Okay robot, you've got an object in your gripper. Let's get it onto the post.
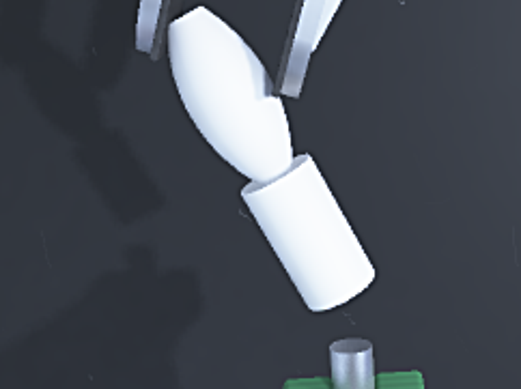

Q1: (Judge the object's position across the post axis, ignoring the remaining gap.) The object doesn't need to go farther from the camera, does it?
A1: No, it doesn't.
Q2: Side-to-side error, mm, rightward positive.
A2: -0.8 mm
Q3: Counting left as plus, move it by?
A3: -0.8 mm
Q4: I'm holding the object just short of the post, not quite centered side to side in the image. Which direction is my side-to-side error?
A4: Leftward.
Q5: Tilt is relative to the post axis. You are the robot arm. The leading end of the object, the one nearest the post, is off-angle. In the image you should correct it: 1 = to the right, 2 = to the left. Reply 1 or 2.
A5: 2
